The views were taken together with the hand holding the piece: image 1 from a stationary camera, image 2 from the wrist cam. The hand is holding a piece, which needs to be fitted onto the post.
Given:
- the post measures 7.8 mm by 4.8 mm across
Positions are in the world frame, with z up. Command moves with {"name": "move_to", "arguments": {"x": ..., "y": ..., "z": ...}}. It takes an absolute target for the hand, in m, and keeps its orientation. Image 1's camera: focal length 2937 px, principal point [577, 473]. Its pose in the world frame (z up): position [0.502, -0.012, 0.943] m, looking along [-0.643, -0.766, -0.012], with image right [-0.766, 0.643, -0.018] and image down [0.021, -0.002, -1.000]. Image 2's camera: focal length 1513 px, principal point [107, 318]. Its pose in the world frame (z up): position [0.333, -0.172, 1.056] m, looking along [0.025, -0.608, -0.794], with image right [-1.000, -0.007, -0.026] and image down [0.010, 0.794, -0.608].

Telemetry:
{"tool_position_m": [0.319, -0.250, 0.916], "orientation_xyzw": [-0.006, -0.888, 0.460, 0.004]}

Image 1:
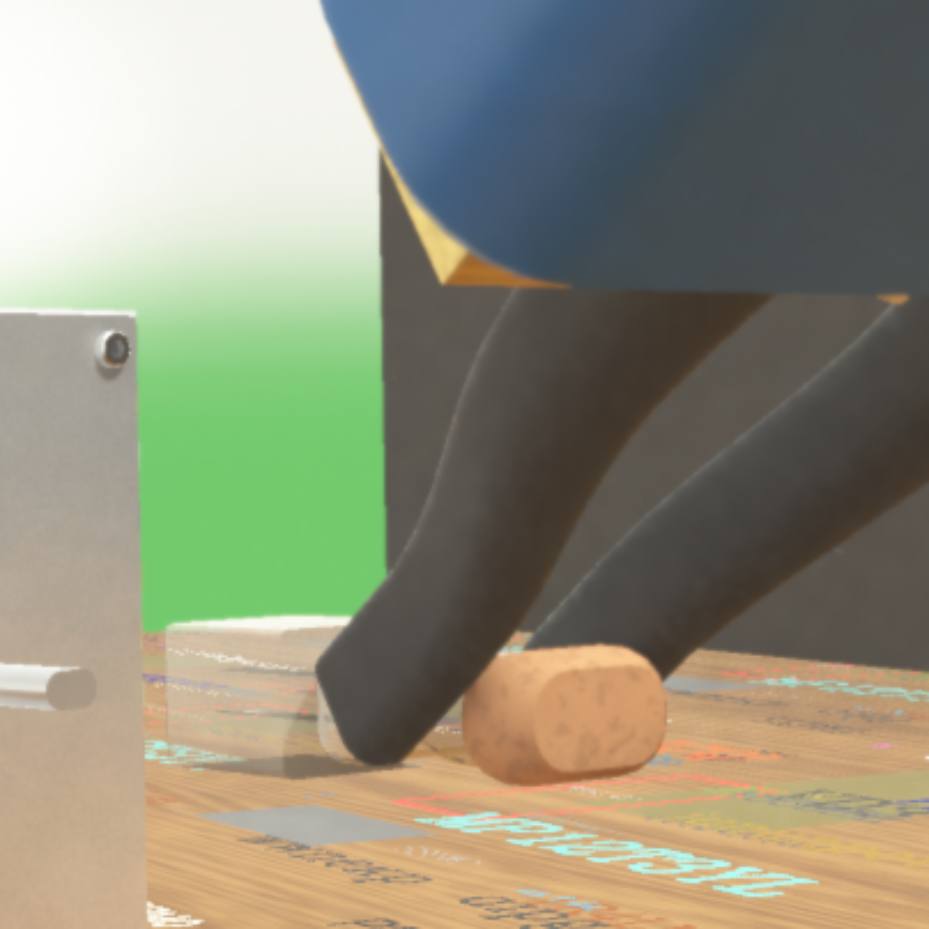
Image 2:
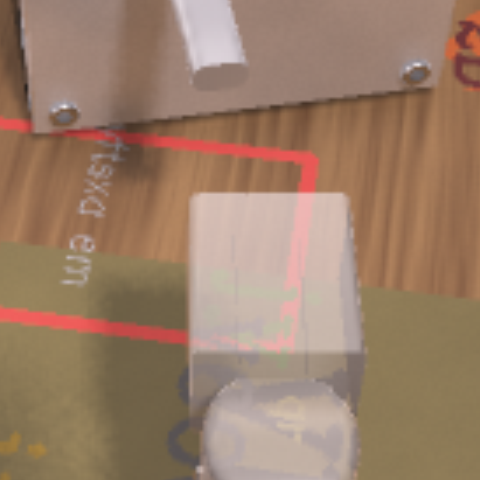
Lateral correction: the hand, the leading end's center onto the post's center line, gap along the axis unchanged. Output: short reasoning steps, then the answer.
Now at [0.319, -0.250, 0.916]
Move by [0.000, 0.000, -0.001]
x: 0.319 + 0.000 = 0.319
y: -0.250 + 0.000 = -0.250
z: 0.916 - 0.001 = 0.915
So: {"name": "move_to", "arguments": {"x": 0.319, "y": -0.250, "z": 0.915}}

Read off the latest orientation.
[-0.006, -0.888, 0.460, 0.004]
